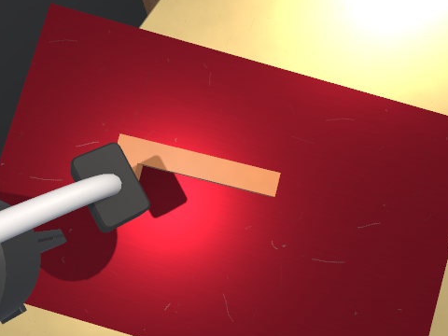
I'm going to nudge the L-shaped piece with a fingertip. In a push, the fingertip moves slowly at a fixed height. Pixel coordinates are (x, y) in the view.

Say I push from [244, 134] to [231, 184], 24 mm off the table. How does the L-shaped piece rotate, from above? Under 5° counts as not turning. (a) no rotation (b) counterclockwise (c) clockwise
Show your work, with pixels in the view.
In the view, it goes mostly down.
The center of mass is at [177, 172].
The push's line passes right of the center of mass.
Pushing down, right of the center of mass, turns it clockwise.
Answer: c
